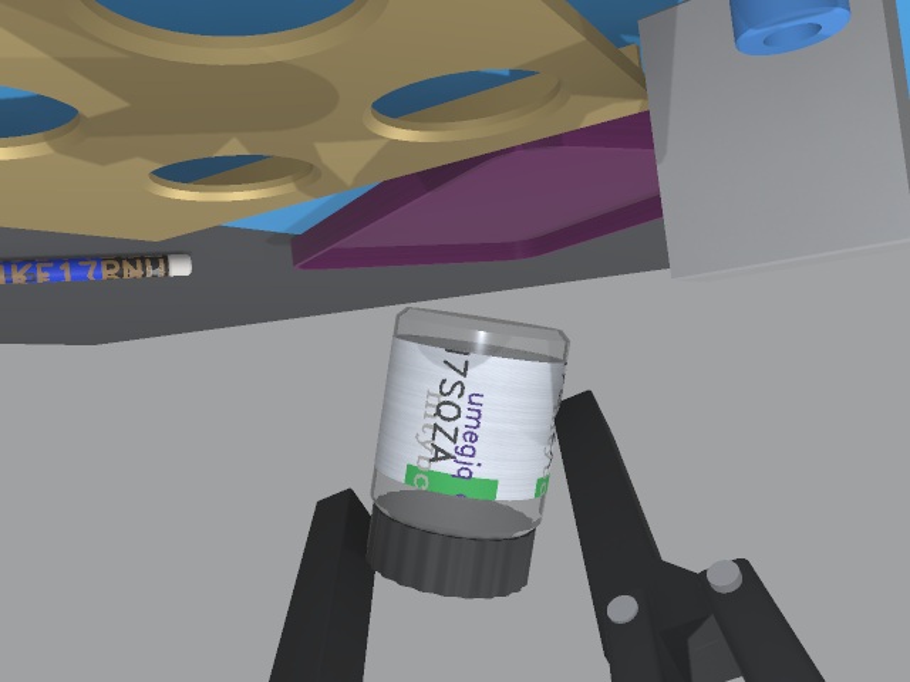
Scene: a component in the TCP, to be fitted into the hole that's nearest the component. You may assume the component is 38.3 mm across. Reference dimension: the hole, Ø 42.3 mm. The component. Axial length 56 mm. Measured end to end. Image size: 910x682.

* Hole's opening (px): (466, 110)
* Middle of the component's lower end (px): (484, 318)
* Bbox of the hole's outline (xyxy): [371, 73, 561, 139]
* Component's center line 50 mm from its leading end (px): (450, 541)
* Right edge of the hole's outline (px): (561, 97)
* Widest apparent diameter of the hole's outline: 191 px
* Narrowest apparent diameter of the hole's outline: 61 px
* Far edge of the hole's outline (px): (469, 136)
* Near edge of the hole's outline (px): (463, 75)
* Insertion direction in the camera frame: [-0.12, -0.99, 0.03]
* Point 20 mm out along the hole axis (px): (477, 198)
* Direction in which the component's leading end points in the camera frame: [0.15, -0.99, -0.06]
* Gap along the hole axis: 46.6 mm
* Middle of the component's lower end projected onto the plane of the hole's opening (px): (458, 108)
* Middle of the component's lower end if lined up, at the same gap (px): (492, 318)
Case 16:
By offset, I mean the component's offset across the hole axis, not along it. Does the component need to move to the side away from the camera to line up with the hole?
Yes
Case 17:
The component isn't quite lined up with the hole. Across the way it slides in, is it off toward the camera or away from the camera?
toward
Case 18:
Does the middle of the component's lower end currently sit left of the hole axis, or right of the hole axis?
Left
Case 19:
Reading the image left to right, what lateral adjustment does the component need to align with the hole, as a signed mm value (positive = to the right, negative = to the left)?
+1.7 mm
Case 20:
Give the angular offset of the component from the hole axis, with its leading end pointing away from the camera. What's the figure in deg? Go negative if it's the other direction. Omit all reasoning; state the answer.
-5
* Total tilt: 16°
